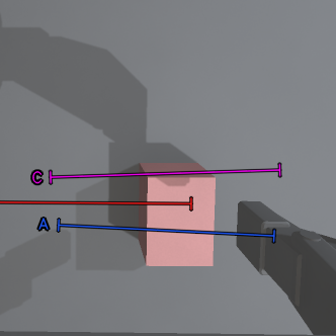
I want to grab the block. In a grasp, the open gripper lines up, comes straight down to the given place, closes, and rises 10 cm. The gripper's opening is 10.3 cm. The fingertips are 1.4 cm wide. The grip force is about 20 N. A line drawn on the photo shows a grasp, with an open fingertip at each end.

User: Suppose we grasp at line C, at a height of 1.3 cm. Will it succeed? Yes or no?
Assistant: Yes
